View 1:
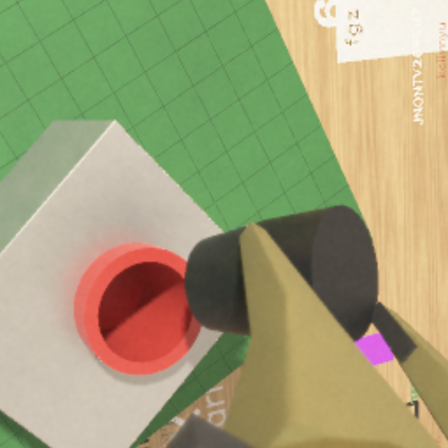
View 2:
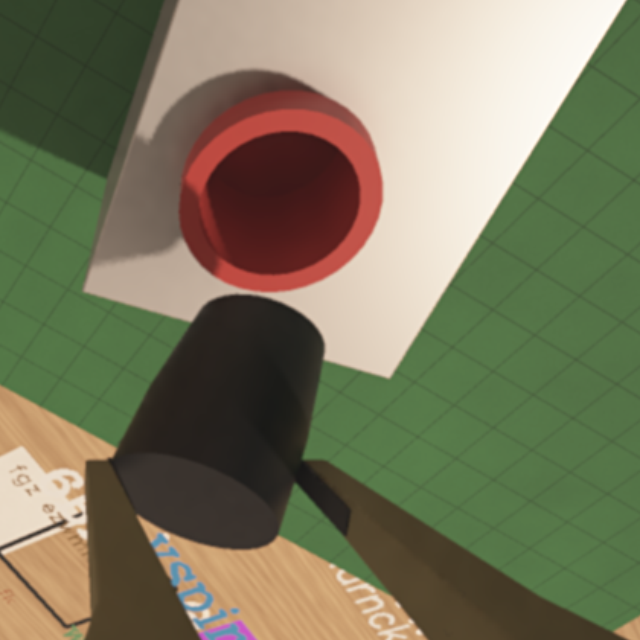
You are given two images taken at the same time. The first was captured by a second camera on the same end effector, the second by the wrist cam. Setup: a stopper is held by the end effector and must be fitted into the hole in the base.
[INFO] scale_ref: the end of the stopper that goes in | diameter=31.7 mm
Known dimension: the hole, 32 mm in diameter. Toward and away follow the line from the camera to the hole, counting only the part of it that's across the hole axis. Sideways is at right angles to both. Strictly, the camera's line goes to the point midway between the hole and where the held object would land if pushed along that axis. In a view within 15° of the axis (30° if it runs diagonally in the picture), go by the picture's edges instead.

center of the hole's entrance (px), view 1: [146, 312]
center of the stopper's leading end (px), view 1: [214, 284]
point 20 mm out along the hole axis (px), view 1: [174, 328]
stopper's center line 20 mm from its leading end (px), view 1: [275, 279]
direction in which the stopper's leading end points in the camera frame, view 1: [-0.71, 0.06, 0.70]
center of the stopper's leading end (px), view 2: [259, 336]
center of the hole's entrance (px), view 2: [278, 206]
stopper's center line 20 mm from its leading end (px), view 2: [225, 417]
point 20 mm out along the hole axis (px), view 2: [281, 251]
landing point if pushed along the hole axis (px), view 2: [256, 276]
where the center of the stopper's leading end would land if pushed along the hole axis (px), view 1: [175, 268]

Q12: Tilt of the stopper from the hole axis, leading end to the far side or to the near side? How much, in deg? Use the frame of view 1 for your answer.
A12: 18° to the near side

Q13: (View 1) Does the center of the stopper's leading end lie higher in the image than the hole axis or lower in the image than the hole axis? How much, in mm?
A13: 16.3 mm higher

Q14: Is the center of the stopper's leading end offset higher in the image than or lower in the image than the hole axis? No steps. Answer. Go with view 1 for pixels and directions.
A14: higher

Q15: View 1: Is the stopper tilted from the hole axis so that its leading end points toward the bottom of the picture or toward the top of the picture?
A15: down

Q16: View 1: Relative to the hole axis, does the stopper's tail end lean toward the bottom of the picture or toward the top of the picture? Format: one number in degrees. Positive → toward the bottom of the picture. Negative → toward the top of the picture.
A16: -22

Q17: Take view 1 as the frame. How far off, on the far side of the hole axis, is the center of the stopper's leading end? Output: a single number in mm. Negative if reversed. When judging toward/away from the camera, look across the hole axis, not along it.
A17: 2.2

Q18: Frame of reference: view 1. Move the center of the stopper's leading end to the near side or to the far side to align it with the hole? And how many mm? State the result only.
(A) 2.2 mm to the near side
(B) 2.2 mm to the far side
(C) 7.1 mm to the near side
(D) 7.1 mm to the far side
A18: A
